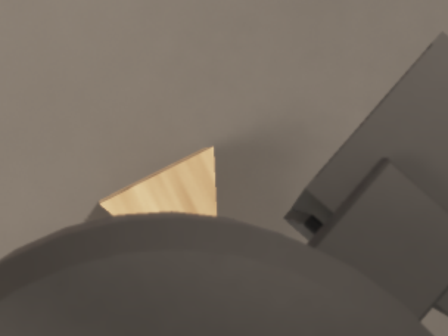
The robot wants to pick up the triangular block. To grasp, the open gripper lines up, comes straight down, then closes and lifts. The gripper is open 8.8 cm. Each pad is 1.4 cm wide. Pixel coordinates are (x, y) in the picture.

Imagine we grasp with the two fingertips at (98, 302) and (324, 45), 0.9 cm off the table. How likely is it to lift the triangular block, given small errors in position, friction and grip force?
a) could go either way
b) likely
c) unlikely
b
